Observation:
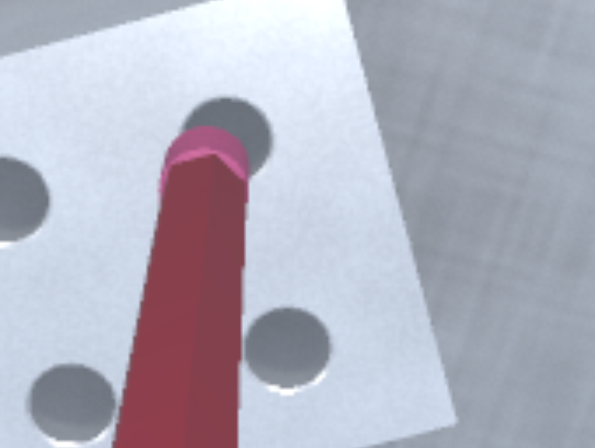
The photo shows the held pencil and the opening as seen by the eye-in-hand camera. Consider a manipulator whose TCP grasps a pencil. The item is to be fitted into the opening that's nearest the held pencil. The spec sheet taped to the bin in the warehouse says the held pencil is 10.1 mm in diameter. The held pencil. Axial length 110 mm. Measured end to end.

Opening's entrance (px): [226, 142]
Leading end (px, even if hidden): [206, 165]
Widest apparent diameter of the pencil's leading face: 69 px
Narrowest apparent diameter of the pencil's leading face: 65 px
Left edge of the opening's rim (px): [181, 138]
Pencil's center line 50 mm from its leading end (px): [185, 339]
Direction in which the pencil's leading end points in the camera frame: [-0.02, -0.24, 0.97]
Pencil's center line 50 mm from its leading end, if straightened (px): [186, 339]
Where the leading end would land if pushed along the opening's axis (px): [208, 147]

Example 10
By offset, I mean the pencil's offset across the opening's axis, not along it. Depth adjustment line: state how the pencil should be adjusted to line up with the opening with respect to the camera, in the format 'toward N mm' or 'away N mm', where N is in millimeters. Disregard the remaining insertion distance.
toward 0.8 mm

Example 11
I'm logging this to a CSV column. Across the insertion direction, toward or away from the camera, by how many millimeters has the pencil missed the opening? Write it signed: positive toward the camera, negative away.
-0.8
